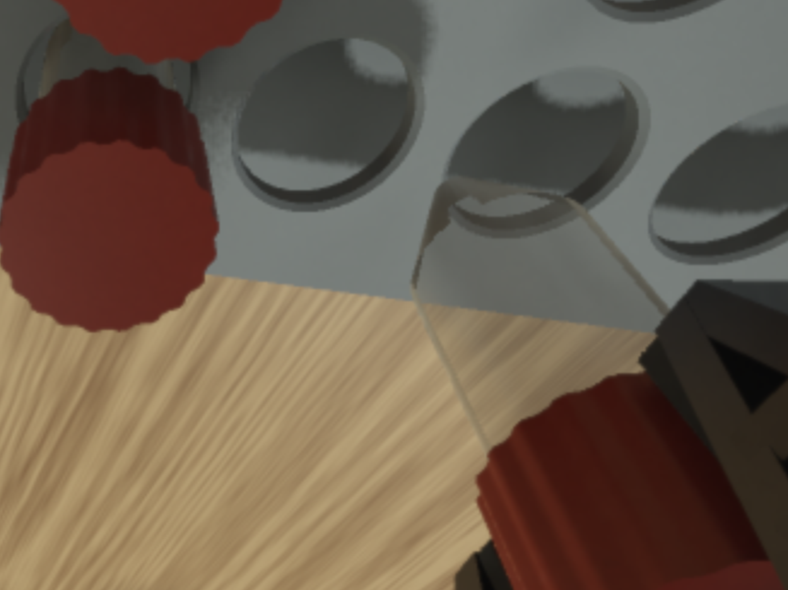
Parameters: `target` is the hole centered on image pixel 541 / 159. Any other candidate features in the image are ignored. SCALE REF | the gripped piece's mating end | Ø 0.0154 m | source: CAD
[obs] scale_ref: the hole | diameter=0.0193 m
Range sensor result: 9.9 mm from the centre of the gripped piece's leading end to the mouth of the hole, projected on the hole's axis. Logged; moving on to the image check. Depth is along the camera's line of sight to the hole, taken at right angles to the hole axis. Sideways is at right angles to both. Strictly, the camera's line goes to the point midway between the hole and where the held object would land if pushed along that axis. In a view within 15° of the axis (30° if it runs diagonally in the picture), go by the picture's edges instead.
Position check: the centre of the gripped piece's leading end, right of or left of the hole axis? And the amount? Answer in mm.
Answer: Left, 8.3 mm
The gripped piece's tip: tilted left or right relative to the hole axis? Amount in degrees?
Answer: Left, 1°
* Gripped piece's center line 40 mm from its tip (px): [635, 480]
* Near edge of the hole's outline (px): [503, 101]
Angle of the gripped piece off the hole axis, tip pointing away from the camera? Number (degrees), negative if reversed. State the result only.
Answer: 0
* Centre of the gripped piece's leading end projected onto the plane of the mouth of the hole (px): [426, 149]
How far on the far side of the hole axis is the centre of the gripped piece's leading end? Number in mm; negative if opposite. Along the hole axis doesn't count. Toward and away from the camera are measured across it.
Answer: -10.2
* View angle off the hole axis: 38°
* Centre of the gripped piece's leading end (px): [452, 193]
